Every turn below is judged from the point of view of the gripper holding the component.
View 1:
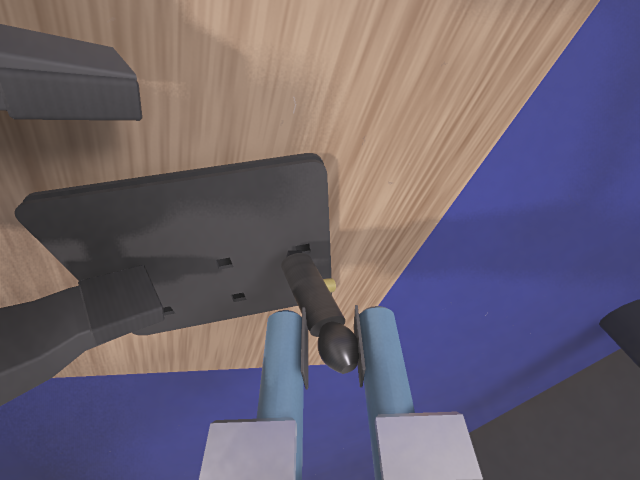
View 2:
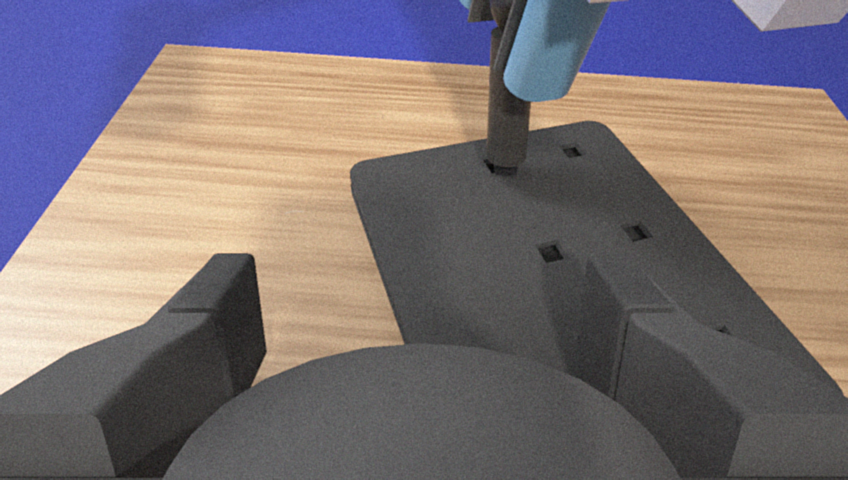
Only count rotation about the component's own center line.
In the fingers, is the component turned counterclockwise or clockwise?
clockwise
